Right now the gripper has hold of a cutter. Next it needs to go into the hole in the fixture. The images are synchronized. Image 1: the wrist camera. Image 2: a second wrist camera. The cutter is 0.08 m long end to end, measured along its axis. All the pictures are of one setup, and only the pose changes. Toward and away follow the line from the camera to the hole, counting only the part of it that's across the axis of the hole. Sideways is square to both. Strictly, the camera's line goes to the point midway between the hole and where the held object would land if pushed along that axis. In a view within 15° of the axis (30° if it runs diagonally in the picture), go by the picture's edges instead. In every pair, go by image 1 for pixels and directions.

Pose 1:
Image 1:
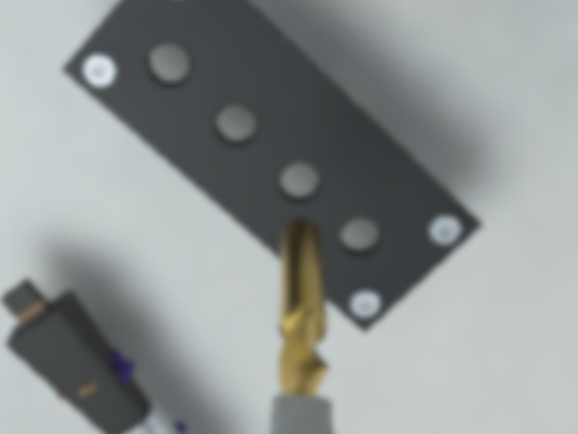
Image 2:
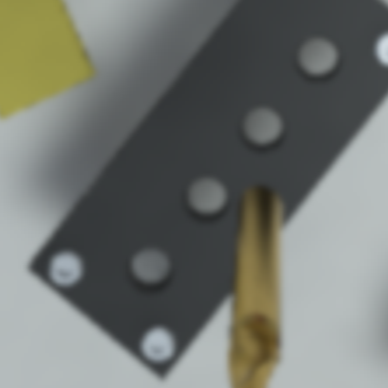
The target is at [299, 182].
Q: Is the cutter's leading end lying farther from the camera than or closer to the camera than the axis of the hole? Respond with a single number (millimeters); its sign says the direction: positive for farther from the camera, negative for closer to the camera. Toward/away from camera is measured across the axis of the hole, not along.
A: 0.0
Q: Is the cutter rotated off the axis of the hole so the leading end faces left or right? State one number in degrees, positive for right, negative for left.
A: 0
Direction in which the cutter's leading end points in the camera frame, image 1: [0.02, -0.43, 0.90]
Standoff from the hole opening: 28.9 mm

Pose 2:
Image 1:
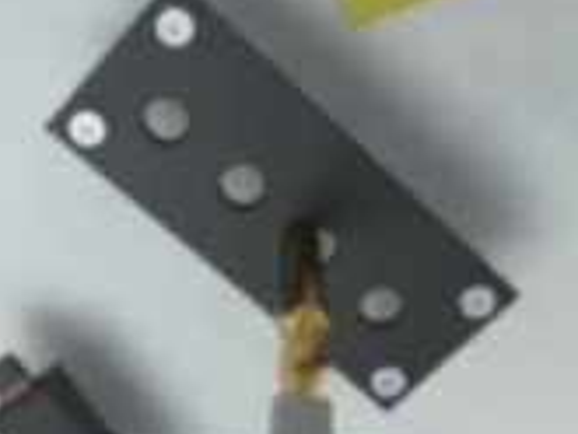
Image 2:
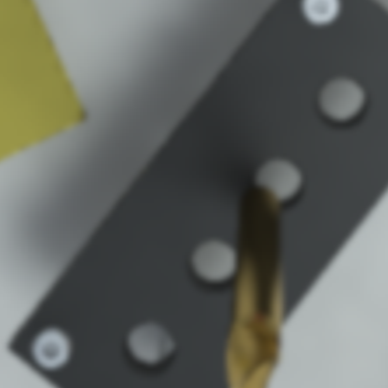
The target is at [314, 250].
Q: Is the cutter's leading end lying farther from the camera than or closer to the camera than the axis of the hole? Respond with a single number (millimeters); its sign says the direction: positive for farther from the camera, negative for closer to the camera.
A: -3.3
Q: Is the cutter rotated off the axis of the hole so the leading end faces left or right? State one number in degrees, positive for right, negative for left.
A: 0
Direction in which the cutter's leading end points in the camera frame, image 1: [0.02, -0.43, 0.90]
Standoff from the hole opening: 1.4 mm

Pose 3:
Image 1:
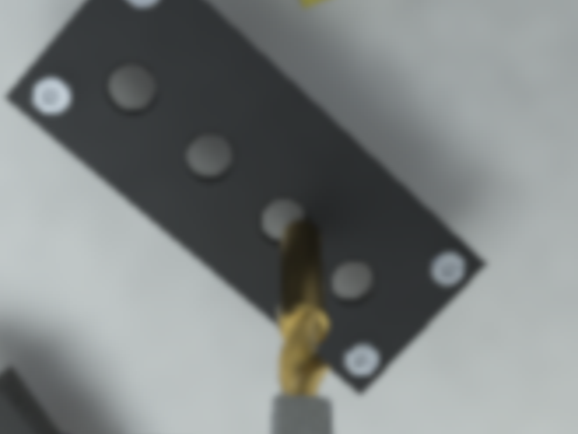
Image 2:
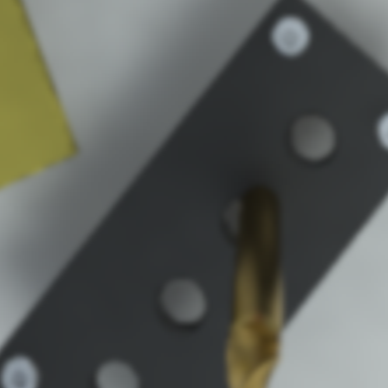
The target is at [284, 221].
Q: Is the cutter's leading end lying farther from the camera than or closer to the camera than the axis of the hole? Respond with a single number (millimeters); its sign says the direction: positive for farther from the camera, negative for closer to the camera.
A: 3.6
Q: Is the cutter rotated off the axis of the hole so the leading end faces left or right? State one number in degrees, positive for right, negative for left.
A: 10
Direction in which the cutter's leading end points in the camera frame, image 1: [0.02, -0.43, 0.90]
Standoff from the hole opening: 0.7 mm

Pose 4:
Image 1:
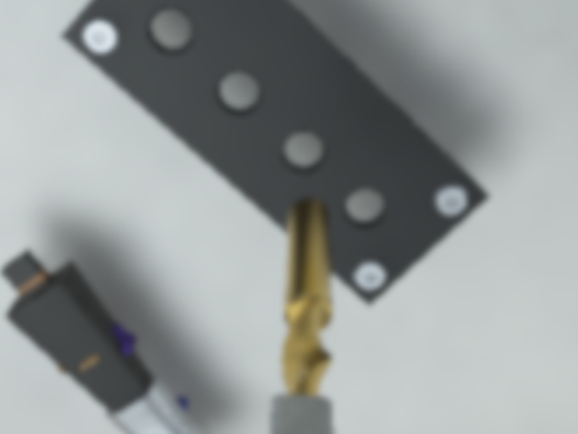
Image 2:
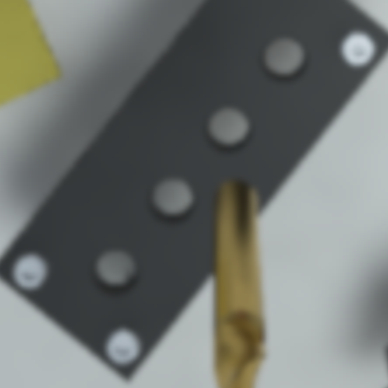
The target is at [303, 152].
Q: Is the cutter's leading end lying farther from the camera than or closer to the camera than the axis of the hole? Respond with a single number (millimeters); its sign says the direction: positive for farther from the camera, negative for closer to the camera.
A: 2.0
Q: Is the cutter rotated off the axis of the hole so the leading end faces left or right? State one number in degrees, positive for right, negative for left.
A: 1
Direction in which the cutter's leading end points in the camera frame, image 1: [0.03, -0.48, 0.88]
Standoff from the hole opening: 28.3 mm

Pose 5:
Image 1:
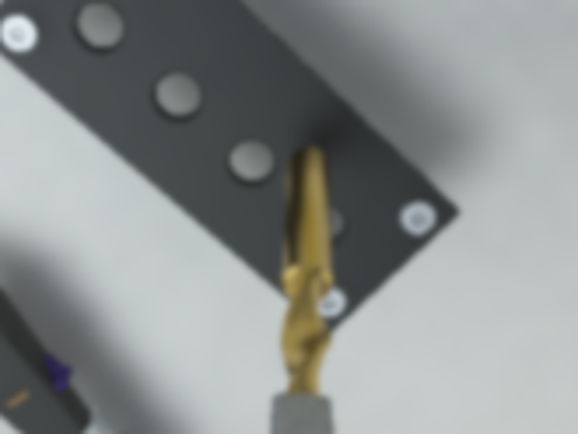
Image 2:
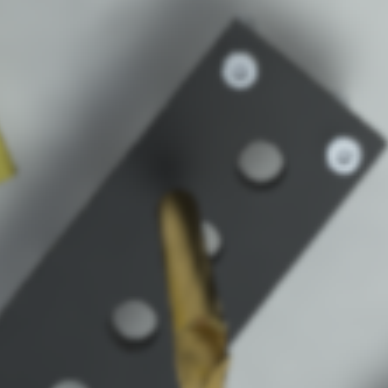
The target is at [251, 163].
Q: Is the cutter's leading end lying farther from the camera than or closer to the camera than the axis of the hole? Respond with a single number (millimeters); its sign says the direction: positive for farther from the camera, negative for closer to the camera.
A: -2.4
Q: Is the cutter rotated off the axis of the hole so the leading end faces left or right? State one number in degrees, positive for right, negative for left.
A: 0
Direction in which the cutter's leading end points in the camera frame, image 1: [0.03, -0.59, 0.81]
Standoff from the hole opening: 6.5 mm

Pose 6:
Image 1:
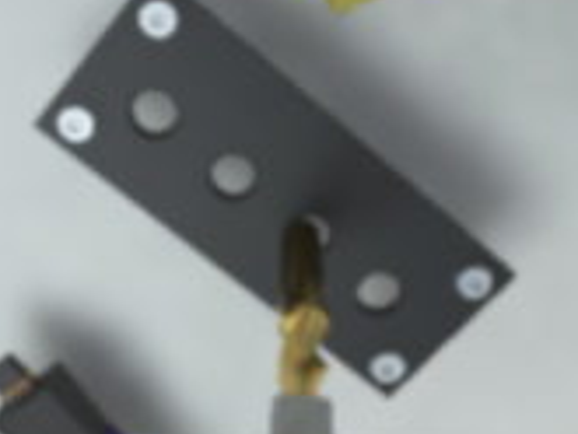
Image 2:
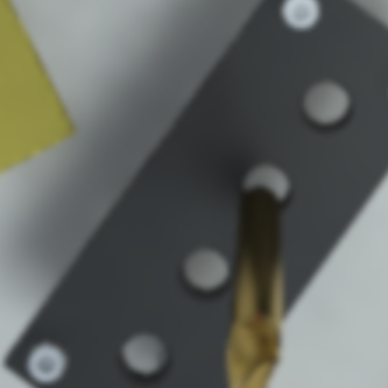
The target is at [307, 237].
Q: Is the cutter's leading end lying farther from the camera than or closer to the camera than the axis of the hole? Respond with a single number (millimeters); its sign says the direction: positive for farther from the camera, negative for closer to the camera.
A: -1.1
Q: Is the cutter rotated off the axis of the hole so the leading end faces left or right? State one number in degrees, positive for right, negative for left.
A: 0
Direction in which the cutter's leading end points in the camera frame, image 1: [0.02, -0.43, 0.90]
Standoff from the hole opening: 2.1 mm
